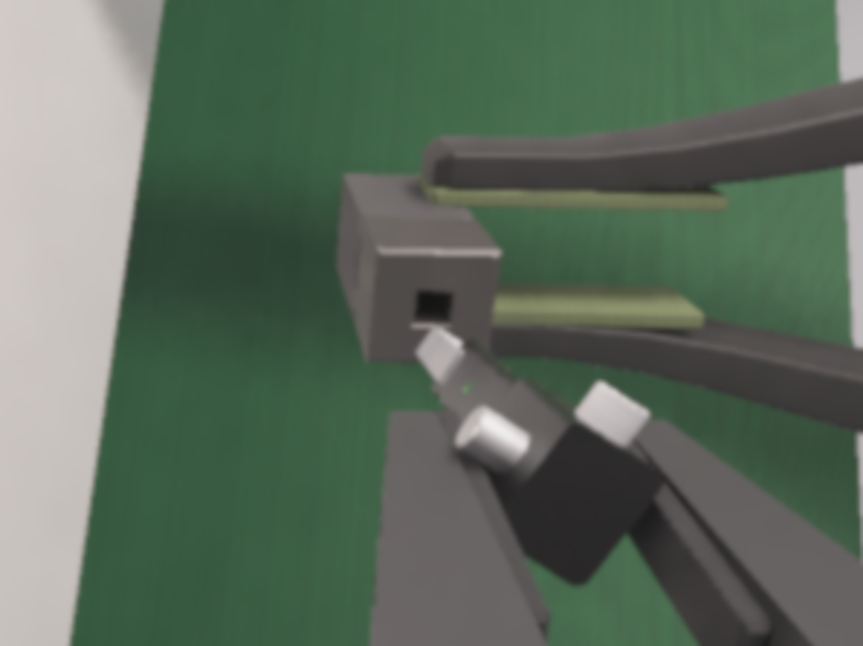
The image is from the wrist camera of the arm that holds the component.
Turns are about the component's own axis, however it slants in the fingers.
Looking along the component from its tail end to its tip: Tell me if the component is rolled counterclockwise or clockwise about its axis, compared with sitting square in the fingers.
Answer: clockwise

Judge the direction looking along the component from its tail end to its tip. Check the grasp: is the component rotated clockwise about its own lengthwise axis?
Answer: yes

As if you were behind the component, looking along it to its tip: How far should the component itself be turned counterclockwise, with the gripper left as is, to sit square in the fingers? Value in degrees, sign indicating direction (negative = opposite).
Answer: 31
